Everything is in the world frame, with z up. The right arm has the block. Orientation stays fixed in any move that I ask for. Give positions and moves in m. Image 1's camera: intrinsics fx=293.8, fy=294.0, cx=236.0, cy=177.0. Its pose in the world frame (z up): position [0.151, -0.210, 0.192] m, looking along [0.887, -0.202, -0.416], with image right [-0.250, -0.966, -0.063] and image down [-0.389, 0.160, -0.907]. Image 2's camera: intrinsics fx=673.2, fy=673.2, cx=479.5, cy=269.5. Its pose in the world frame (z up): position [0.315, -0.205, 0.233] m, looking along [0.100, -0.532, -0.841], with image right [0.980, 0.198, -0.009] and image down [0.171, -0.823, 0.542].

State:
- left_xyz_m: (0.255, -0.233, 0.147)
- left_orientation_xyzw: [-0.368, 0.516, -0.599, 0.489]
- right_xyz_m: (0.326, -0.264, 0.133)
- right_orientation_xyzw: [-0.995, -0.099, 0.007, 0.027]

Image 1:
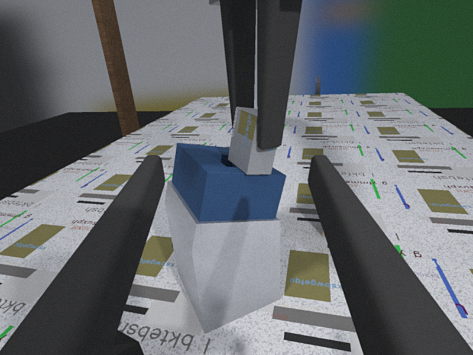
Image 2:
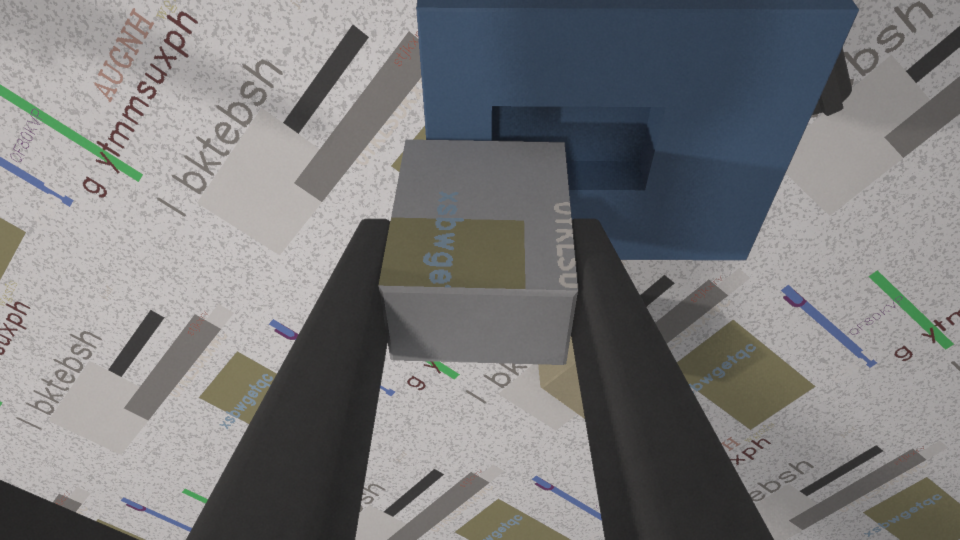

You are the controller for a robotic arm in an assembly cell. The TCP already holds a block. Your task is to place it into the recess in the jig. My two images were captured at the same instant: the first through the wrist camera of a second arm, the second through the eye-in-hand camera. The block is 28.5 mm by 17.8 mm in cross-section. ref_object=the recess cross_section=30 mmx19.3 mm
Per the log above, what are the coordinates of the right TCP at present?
(0.326, -0.264, 0.133)
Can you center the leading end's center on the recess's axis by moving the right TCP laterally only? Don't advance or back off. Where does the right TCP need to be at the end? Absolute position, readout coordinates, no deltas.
(0.341, -0.255, 0.135)
